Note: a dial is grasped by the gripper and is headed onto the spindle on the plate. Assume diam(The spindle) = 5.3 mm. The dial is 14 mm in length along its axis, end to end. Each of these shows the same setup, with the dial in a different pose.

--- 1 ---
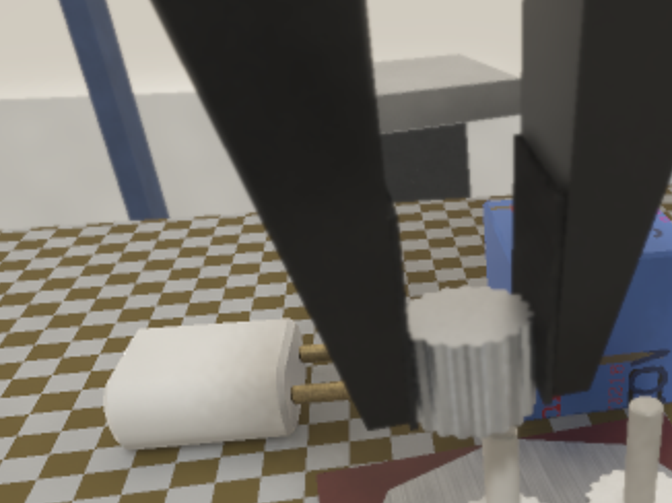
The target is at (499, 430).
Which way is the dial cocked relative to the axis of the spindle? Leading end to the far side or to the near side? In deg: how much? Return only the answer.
0°
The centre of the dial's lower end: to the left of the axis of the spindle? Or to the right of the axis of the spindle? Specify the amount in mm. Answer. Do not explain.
4 mm left
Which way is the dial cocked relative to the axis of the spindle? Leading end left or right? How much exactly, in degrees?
0°
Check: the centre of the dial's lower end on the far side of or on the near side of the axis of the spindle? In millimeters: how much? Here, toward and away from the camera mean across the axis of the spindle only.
1 mm to the near side
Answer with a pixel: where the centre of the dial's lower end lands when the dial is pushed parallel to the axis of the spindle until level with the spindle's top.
(475, 434)
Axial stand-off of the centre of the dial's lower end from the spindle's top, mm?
6 mm

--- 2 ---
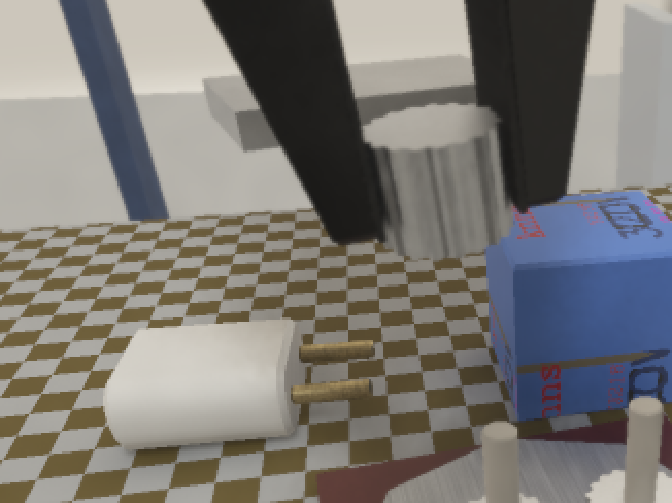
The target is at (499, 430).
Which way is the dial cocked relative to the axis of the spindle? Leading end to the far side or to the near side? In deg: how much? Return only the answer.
3° to the far side
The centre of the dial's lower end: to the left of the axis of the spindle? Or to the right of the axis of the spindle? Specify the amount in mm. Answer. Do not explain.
5 mm left
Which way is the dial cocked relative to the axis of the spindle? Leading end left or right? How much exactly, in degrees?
5° right
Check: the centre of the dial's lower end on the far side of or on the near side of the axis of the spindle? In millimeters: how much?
8 mm to the far side
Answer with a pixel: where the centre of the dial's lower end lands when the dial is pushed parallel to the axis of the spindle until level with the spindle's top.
(462, 401)
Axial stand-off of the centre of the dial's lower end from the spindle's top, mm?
27 mm

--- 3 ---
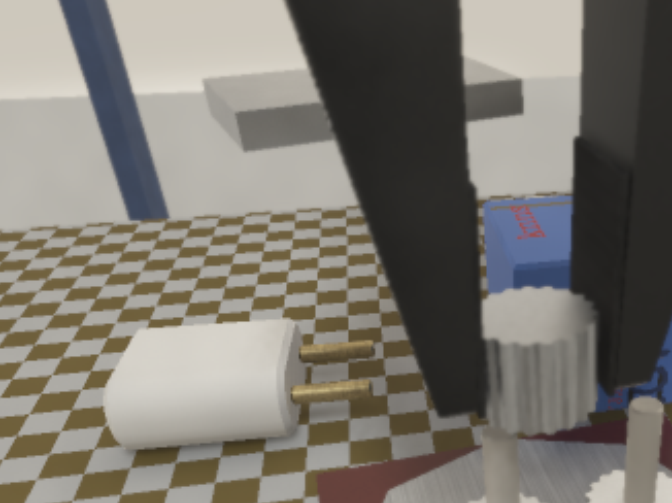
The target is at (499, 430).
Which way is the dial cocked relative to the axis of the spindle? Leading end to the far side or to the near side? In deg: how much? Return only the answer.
0°
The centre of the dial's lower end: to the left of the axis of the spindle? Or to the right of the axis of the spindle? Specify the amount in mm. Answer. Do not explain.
5 mm right
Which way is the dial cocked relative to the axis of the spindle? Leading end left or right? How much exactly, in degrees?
1° right
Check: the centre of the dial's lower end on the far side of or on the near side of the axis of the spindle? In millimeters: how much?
1 mm to the far side
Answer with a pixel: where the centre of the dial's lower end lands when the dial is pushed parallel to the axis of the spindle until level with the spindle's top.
(536, 425)
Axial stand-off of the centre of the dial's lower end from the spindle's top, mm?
4 mm

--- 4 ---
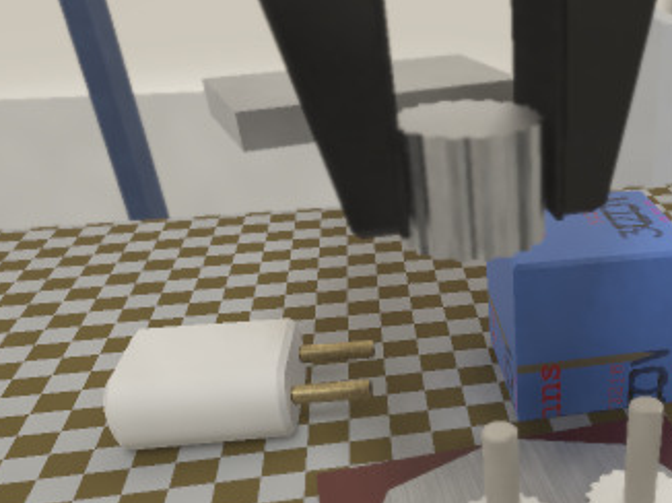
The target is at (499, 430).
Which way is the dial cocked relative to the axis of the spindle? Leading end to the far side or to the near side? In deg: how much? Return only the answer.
0°
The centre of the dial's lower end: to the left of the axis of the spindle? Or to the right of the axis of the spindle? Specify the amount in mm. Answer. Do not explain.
2 mm left
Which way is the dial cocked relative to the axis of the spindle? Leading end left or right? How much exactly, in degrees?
0°
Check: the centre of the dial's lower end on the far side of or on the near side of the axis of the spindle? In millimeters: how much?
0 mm
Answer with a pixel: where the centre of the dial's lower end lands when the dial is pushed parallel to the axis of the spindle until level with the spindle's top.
(486, 430)
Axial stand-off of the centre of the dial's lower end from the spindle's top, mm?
30 mm

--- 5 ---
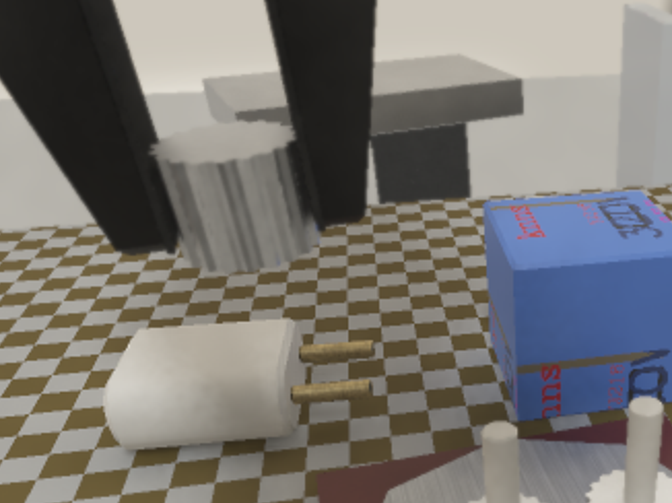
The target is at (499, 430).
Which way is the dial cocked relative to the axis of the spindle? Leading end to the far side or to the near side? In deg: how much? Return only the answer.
1° to the far side
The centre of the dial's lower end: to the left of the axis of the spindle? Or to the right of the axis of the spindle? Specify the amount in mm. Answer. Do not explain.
30 mm left
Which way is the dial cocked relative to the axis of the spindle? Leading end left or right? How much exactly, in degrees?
2° right
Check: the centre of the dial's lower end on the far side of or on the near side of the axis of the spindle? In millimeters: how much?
15 mm to the far side
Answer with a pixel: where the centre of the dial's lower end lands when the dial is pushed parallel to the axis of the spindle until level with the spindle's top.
(290, 402)
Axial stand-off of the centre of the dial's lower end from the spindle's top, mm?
25 mm

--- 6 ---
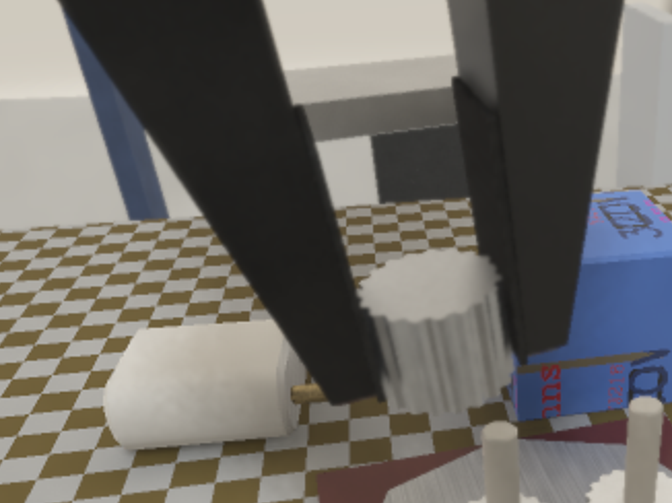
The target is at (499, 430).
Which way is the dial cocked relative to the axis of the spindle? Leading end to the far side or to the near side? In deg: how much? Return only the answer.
5° to the far side
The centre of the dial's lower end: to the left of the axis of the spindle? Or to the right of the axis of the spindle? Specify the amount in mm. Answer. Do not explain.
7 mm left
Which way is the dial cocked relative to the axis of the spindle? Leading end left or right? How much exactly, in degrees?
5° right
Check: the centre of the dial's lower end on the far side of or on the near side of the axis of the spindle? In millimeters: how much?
3 mm to the near side
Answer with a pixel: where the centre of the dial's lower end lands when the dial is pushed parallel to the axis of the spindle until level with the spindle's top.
(454, 446)
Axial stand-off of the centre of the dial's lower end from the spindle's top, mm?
12 mm

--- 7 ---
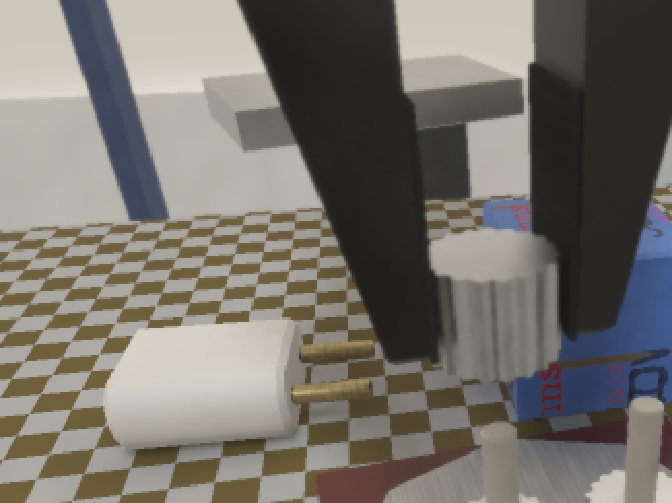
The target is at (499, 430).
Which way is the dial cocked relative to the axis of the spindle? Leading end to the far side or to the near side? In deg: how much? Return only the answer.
0°
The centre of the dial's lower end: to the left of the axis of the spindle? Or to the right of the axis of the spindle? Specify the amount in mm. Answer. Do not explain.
0 mm
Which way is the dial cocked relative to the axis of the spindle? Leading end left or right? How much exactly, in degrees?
0°
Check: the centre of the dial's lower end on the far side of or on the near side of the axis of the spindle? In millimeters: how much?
0 mm
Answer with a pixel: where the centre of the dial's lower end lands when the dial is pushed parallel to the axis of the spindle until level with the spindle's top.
(499, 430)
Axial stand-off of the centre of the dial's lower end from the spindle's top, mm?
13 mm

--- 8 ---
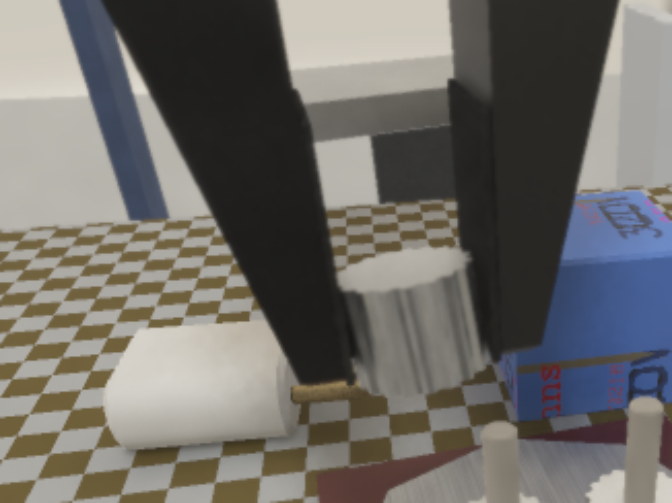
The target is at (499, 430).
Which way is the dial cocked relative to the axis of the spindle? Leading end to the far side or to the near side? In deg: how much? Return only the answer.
7° to the near side
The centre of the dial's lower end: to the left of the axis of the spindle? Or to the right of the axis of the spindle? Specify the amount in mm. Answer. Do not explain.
10 mm left
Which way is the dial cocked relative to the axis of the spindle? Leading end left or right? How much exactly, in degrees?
6° right
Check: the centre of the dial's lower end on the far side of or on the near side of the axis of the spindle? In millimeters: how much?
2 mm to the near side
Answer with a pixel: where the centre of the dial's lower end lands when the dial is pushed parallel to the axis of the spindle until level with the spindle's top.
(432, 442)
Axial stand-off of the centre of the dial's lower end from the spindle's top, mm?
12 mm
